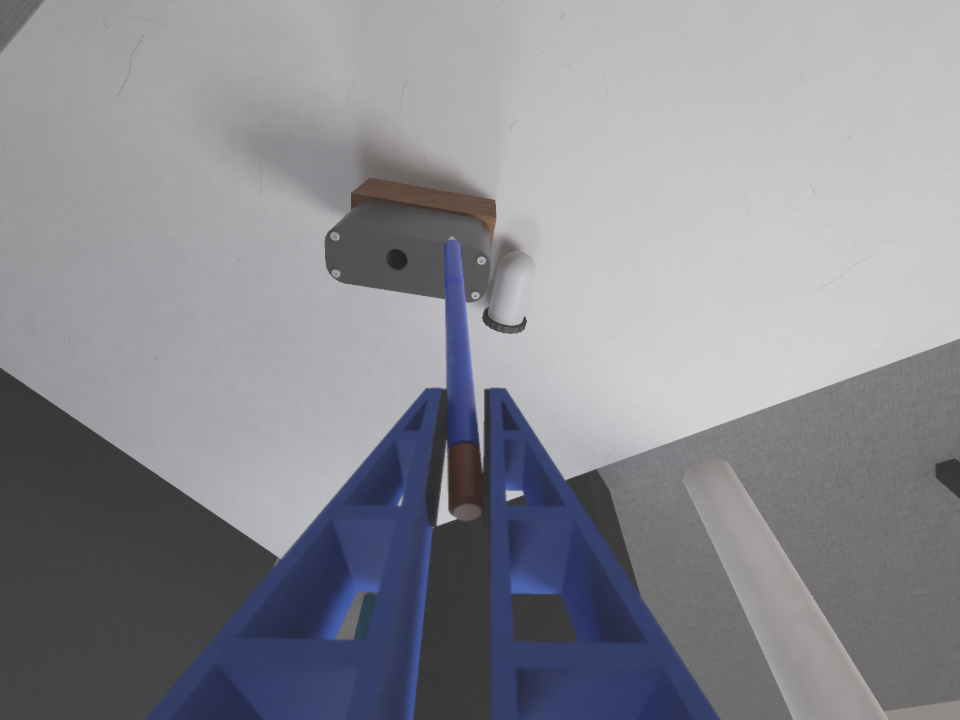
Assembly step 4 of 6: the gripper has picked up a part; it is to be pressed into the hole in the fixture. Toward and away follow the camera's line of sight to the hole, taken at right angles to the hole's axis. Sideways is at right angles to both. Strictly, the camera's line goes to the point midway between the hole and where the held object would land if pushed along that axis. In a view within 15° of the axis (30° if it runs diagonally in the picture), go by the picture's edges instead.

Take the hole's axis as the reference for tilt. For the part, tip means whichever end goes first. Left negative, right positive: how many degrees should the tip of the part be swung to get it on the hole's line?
6°

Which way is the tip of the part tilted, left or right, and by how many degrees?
Left, 6 degrees

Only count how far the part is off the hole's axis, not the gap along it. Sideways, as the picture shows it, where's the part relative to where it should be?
Too far right

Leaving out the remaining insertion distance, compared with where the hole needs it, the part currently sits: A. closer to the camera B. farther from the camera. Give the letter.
A

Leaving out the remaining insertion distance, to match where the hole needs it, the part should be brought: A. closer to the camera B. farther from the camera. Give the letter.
B

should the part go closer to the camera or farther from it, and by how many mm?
farther from the camera, 25.3 mm
